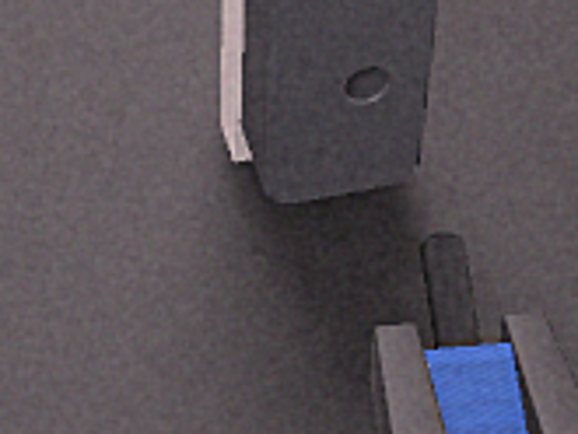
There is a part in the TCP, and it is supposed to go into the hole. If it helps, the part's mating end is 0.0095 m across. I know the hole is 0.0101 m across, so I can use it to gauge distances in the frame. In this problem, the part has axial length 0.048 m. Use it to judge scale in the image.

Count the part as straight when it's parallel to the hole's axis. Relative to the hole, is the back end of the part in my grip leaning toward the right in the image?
No
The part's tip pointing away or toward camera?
toward
